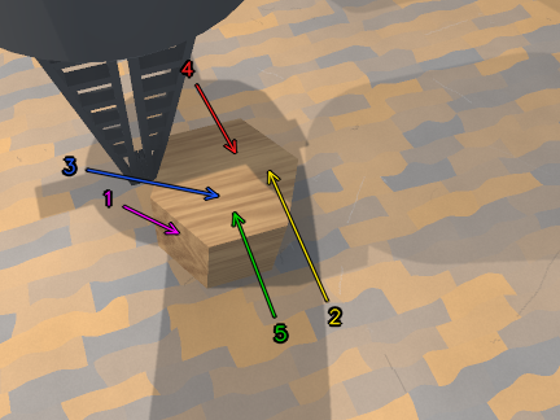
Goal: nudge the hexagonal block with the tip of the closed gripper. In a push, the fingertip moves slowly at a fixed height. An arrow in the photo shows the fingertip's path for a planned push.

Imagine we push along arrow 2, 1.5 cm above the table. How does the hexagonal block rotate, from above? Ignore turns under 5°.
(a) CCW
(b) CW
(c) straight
a
